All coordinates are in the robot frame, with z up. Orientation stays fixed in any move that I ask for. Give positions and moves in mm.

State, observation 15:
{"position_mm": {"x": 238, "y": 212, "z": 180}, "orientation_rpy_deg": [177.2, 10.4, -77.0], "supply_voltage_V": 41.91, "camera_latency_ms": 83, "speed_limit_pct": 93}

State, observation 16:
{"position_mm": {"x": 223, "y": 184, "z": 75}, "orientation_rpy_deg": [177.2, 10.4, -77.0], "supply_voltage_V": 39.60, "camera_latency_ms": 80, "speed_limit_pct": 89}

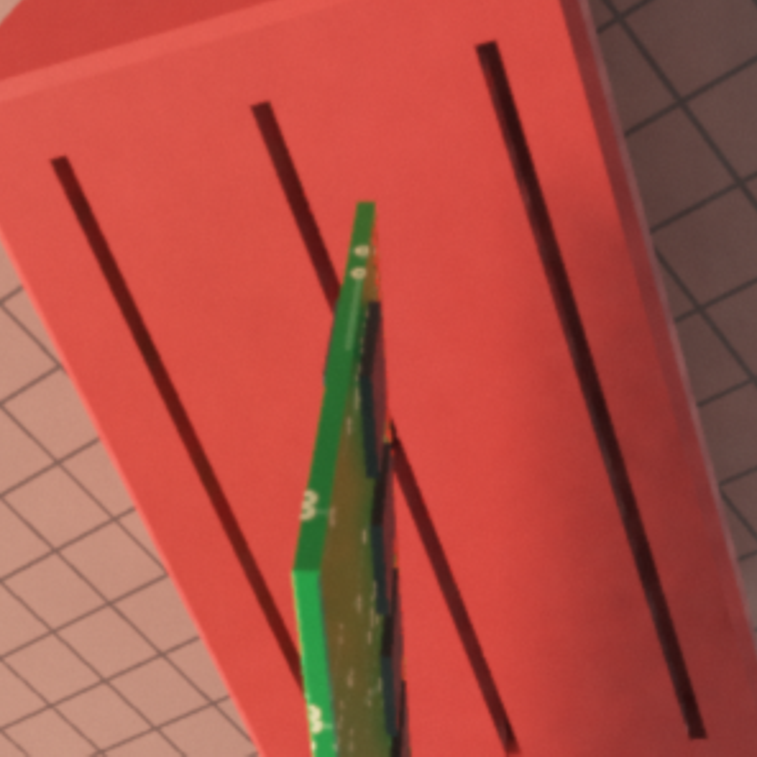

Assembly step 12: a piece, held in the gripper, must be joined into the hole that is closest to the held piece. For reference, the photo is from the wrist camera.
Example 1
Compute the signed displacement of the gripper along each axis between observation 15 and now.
{"x": -15, "y": -28, "z": -105}
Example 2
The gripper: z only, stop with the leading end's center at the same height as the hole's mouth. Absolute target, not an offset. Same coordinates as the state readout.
{"x": 223, "y": 184, "z": 65}
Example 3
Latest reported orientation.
[177.2, 10.4, -77.0]
